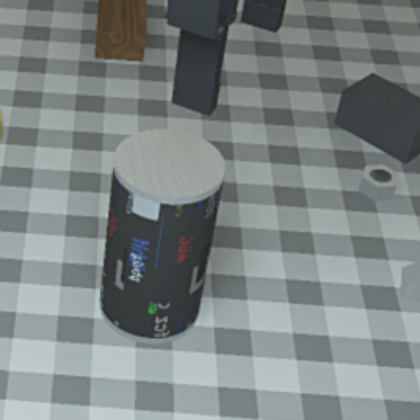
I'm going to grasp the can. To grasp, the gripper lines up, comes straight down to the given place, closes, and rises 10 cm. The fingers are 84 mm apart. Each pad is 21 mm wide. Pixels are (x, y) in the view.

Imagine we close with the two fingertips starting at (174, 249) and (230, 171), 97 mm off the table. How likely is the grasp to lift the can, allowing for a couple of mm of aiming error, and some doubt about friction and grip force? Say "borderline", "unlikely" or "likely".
borderline
